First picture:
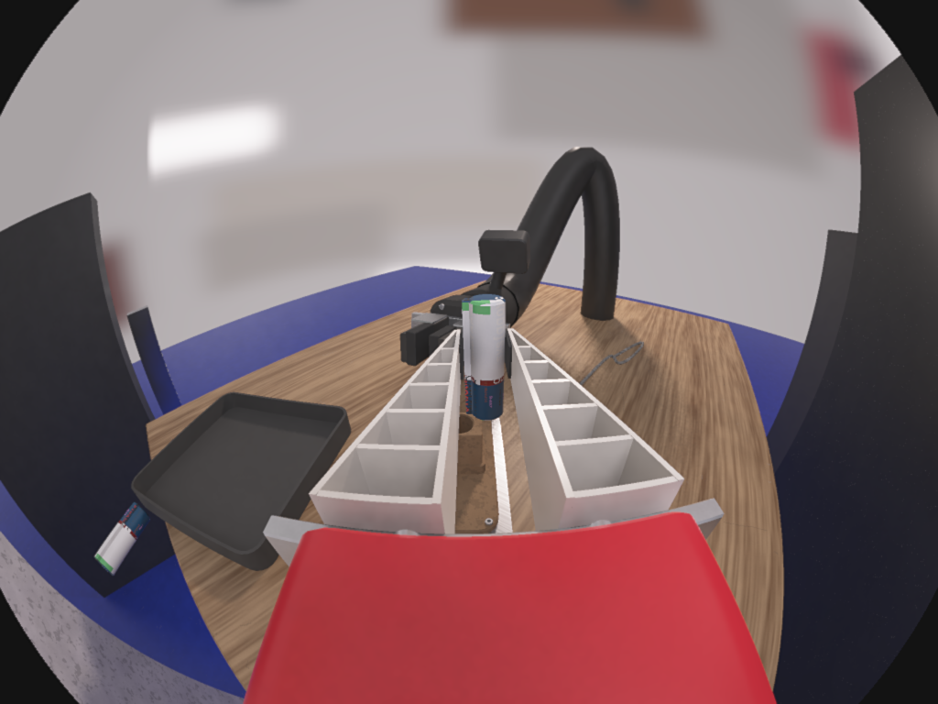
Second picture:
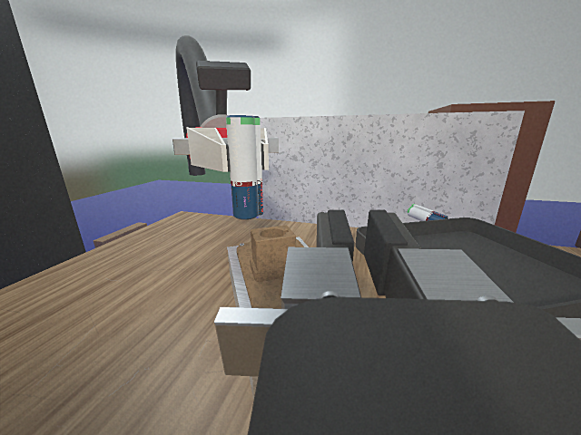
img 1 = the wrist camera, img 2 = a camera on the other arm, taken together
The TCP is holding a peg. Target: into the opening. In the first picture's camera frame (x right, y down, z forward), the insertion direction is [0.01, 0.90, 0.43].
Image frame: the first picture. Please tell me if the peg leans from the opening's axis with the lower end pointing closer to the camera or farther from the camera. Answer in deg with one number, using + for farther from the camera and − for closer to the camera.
-0.5
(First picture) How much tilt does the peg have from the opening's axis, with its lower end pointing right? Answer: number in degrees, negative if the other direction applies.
0.9
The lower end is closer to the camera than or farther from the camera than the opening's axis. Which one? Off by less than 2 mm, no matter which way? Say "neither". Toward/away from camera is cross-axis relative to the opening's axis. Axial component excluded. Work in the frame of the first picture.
Closer
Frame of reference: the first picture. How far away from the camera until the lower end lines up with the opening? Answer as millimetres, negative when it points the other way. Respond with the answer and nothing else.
6
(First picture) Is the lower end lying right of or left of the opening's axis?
Right
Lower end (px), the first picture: (487, 412)
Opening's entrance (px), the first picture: (458, 423)
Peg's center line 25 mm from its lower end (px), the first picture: (487, 371)
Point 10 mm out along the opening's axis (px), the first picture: (457, 409)
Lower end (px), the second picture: (246, 216)
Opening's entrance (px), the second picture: (272, 232)
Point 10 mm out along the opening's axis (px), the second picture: (271, 218)
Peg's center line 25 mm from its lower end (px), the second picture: (244, 178)
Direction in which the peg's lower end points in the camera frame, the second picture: [0.00, 0.94, 0.34]
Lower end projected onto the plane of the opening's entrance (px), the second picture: (247, 232)
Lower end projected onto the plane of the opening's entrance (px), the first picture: (487, 429)
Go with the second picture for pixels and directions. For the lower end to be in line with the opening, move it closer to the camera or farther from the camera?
Closer
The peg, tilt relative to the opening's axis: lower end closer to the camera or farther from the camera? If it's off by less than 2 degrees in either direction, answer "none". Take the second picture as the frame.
none
